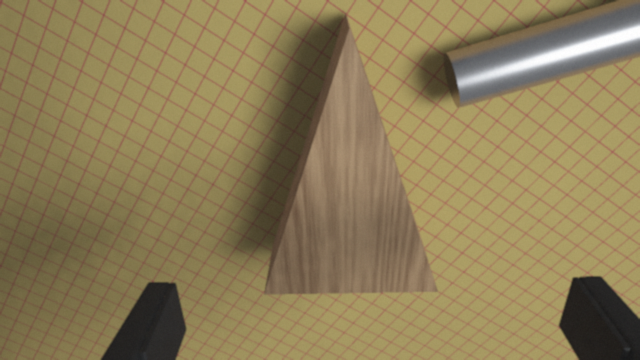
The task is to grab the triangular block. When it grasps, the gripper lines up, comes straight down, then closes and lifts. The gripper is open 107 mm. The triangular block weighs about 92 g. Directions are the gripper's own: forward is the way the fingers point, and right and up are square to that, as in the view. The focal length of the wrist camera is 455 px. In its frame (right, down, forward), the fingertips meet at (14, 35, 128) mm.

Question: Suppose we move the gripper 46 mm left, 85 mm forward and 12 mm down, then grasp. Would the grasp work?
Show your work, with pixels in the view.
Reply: Open fingertips: (140, 196) and (372, 192)
Their height above the table: 8 mm
Way in: a finger hits the triangular block at (382, 207).
Answer: No.

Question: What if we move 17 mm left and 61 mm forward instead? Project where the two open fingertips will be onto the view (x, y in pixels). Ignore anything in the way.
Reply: (182, 198) and (449, 193)

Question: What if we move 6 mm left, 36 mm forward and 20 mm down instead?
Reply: (201, 278) and (490, 274)

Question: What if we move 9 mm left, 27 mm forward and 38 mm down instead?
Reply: (197, 330) and (484, 327)
